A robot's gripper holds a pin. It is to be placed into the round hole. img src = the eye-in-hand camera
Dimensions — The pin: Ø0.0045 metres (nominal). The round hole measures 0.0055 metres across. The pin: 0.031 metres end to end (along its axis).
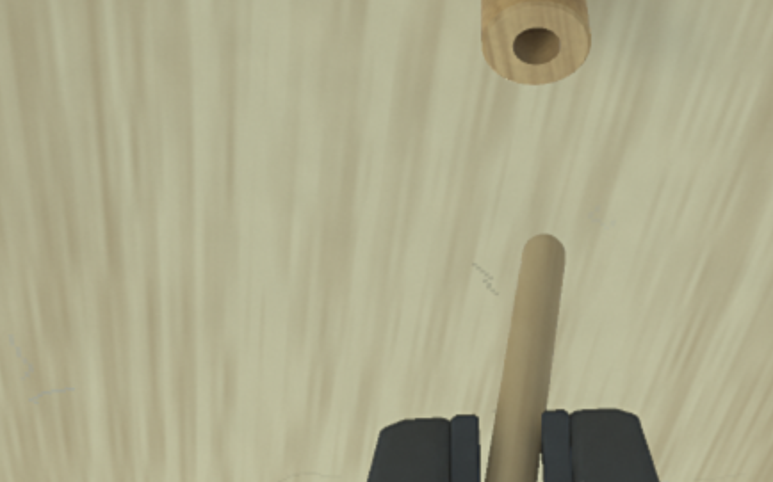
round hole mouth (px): (536, 46)
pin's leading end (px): (546, 238)
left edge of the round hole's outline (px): (512, 48)
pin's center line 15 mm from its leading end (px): (527, 366)
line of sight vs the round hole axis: 39.9°
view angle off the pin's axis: 52.2°
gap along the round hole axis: 0.0203 m
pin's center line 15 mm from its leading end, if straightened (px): (554, 362)
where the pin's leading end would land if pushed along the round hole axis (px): (537, 105)

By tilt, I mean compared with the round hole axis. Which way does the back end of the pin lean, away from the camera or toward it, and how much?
Away from the camera, 2.0 degrees.

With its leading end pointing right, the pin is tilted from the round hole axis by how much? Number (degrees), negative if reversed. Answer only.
+9.8

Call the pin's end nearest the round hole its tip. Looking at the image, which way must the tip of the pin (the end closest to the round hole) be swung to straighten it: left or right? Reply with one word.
left

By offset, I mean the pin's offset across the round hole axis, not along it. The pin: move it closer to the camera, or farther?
Closer

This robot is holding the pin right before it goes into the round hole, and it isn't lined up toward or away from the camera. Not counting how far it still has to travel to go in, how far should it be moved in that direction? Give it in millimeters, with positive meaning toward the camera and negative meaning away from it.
+9.2 mm
